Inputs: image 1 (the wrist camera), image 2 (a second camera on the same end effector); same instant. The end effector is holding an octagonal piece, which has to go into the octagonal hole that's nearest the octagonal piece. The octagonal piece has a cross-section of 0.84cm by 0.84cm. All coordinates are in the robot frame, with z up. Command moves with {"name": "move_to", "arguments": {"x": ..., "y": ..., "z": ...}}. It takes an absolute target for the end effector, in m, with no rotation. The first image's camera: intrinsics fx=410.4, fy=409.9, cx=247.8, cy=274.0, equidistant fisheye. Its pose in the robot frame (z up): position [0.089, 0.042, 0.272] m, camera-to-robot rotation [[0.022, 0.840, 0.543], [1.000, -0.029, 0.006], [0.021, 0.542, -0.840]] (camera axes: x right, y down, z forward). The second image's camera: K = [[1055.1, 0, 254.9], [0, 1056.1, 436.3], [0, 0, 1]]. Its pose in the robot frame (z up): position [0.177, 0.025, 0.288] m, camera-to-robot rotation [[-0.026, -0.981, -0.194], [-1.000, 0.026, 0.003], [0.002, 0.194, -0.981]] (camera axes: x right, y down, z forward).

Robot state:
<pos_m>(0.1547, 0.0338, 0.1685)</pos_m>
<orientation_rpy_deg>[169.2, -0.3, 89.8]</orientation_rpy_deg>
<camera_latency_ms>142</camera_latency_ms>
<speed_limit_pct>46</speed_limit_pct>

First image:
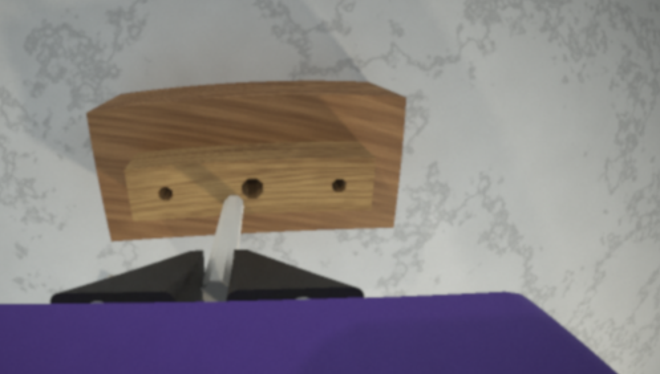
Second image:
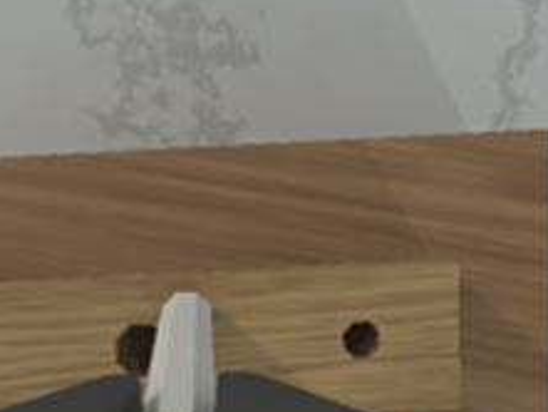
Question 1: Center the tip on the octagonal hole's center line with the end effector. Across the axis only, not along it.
{"name": "move_to", "arguments": {"x": 0.1484, "y": 0.0424, "z": 0.1685}}
